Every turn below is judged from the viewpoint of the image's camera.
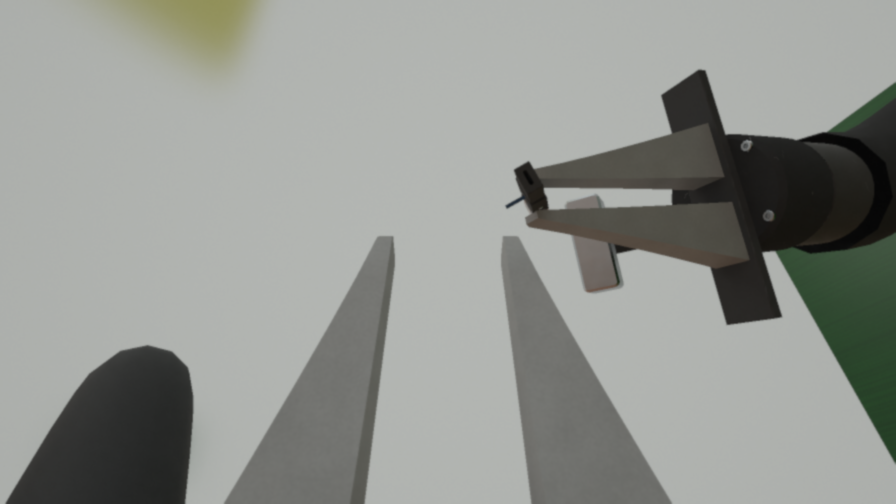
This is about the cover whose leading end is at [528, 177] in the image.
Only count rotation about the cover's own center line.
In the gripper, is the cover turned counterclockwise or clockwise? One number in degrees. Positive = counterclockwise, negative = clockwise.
16.7
